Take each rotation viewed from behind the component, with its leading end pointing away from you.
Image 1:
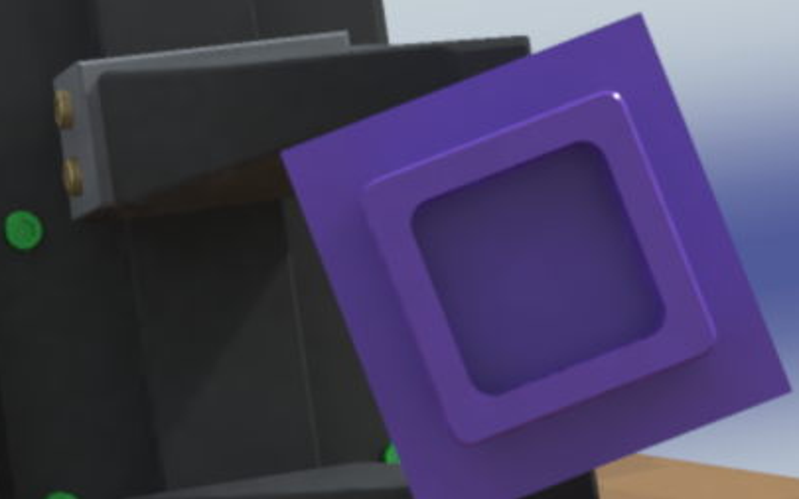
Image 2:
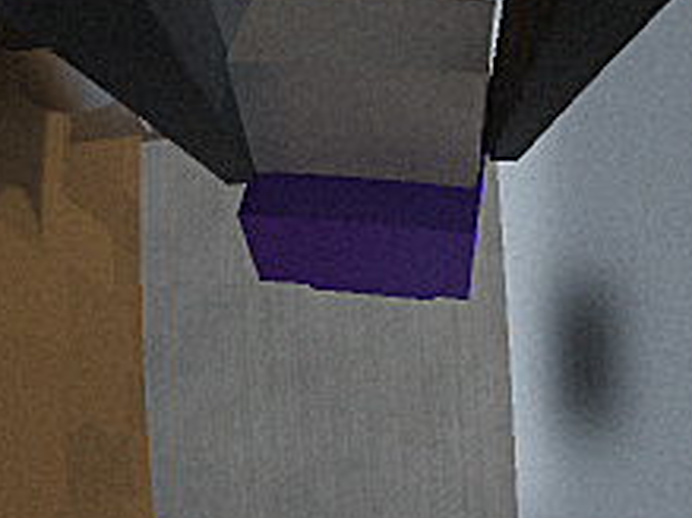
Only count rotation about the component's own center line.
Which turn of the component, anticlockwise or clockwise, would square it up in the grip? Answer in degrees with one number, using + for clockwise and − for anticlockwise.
-13
